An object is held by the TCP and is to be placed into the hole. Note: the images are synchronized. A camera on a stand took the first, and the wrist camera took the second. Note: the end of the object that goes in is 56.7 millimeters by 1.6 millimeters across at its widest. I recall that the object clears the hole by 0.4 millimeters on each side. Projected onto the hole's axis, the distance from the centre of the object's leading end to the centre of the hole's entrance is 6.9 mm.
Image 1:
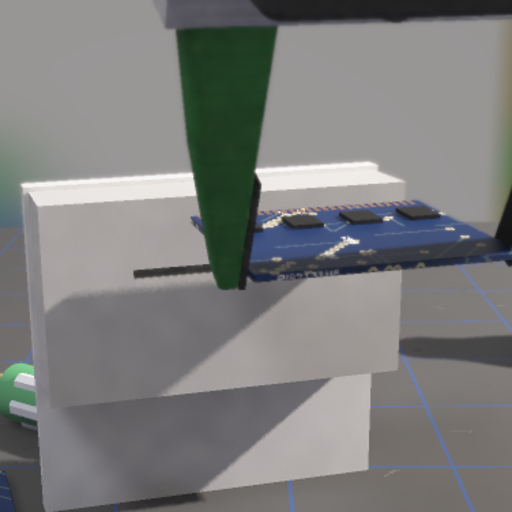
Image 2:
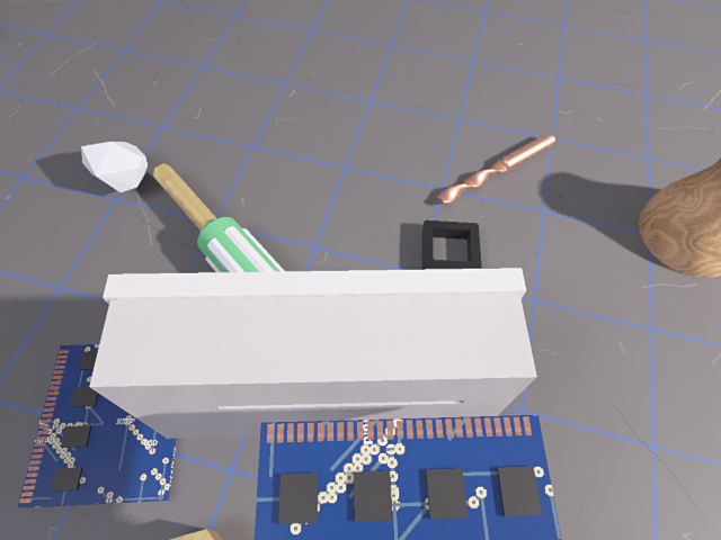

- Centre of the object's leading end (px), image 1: (306, 211)
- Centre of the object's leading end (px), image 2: (400, 419)
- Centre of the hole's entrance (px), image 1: (249, 265)
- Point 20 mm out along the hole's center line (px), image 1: (275, 285)
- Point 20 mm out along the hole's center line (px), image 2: (343, 497)
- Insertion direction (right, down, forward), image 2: [-0.03, -0.87, 0.50]
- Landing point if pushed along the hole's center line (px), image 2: (398, 386)
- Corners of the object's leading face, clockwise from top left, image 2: (265, 422), (534, 414), (531, 416), (266, 423)
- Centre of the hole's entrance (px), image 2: (342, 404)
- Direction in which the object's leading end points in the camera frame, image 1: [-0.25, -0.33, 0.91]
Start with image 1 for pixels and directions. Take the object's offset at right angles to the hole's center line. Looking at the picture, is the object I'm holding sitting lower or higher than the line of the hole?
higher
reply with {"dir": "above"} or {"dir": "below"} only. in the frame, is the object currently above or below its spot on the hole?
{"dir": "above"}
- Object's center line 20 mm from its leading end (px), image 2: (407, 528)
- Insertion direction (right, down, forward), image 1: [-0.25, -0.29, 0.92]
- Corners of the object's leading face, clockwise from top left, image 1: (194, 215), (413, 200), (413, 206), (194, 222)
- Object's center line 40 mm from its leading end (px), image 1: (375, 255)
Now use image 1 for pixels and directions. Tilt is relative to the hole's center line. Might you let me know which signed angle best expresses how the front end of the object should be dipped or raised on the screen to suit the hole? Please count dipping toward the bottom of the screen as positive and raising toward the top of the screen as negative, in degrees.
+2°
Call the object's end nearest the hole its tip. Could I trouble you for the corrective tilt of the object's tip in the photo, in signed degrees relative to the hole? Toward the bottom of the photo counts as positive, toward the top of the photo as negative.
+2°
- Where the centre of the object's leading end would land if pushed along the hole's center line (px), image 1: (296, 205)
